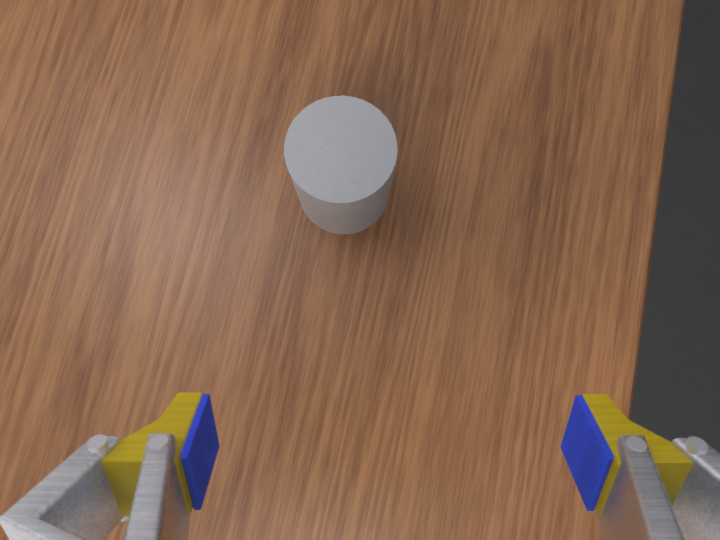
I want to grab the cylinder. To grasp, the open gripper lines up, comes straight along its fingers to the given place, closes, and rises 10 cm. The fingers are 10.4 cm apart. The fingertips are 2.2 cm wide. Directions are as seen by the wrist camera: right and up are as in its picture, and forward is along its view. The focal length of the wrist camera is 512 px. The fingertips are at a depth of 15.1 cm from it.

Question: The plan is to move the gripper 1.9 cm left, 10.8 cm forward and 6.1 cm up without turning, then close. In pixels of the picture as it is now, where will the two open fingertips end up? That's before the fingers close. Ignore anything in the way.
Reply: (237, 236) and (442, 237)

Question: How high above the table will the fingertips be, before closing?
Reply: 1.1 cm

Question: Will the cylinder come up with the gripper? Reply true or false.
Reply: false
